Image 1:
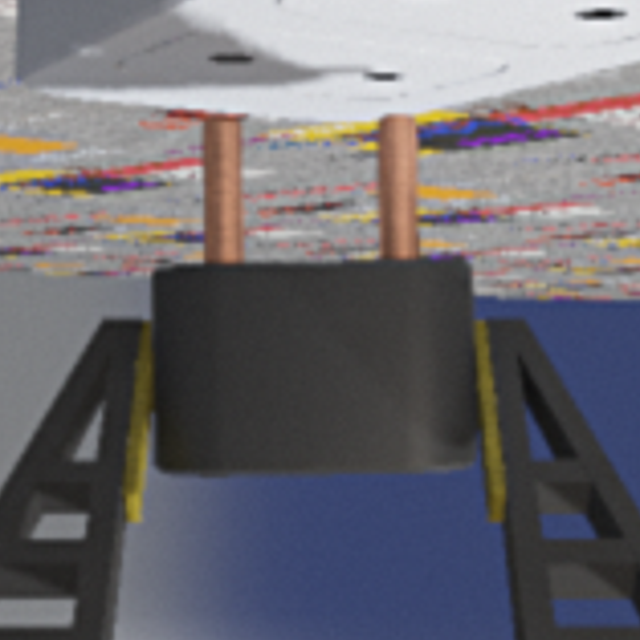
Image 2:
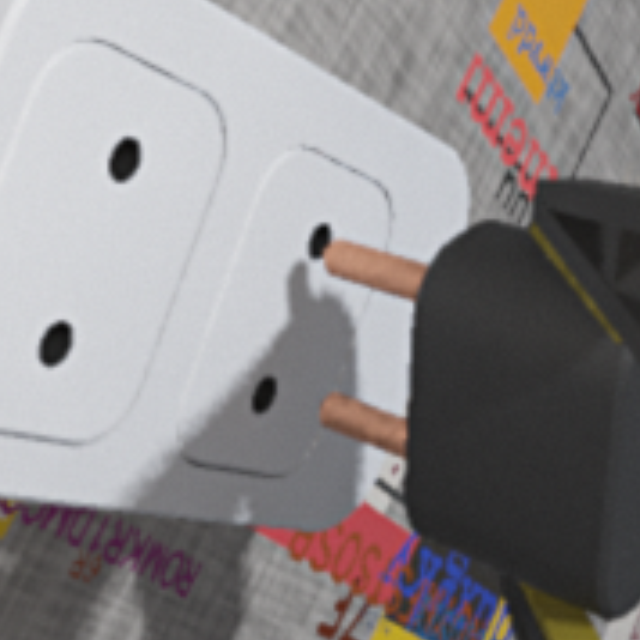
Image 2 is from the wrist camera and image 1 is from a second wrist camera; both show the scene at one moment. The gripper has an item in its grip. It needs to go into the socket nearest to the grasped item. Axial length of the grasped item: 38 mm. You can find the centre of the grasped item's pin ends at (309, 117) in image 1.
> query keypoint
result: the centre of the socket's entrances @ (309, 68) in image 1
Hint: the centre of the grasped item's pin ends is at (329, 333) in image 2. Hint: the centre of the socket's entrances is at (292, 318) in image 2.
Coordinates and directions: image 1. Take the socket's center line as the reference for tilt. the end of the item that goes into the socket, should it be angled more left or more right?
right
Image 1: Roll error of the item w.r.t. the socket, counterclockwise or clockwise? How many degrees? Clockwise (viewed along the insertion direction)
counterclockwise, 29°
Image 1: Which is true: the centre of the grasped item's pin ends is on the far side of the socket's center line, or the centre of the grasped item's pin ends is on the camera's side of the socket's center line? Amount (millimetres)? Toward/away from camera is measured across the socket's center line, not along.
camera's side, 0.1 mm
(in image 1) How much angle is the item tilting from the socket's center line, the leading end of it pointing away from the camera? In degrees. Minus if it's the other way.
-1
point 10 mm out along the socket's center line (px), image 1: (308, 158)
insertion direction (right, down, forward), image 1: [0.01, -1.00, 0.05]
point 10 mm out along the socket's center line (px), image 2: (363, 346)
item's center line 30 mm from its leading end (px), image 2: (578, 420)
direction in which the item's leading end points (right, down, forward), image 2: [-0.72, -0.18, 0.67]
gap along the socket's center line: 5.5 mm
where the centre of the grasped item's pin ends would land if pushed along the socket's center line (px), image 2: (291, 317)
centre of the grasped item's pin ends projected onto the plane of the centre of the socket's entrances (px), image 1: (309, 67)
